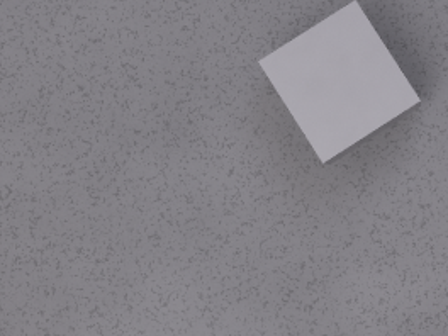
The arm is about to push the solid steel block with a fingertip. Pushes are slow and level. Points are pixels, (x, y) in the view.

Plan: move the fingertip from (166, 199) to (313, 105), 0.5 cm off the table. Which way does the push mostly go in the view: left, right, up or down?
right

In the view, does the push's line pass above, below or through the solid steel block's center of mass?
Through it

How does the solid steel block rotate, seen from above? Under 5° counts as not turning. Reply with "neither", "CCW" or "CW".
neither
